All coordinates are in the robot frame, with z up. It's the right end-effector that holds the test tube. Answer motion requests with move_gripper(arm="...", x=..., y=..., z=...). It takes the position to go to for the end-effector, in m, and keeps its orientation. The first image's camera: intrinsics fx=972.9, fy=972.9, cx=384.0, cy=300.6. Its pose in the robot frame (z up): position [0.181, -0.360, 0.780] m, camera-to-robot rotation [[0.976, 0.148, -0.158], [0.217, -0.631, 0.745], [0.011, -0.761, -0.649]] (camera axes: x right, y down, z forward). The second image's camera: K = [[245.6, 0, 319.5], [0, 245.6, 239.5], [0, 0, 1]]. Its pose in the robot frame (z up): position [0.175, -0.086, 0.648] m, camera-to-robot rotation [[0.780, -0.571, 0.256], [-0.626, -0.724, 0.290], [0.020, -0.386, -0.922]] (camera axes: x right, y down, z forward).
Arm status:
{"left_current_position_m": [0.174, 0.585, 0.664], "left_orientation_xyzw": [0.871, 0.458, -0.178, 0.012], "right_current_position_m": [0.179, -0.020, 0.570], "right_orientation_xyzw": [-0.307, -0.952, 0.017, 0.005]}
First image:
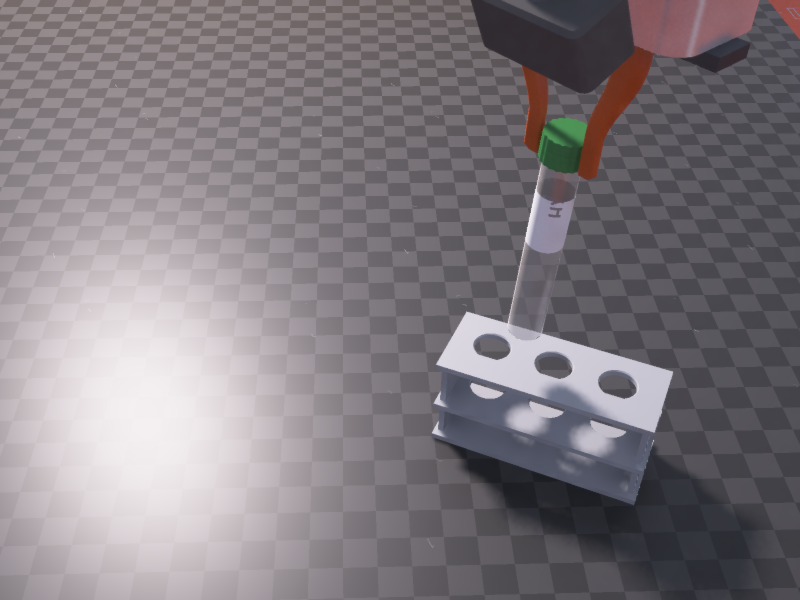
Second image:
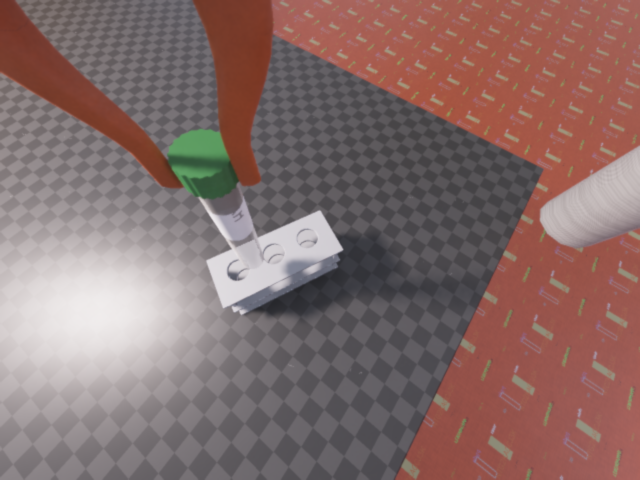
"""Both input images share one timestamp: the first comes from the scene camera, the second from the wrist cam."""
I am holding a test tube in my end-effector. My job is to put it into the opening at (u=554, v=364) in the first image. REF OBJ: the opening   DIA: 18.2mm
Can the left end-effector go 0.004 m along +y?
move_gripper(arm="left", x=0.174, y=0.589, z=0.664)
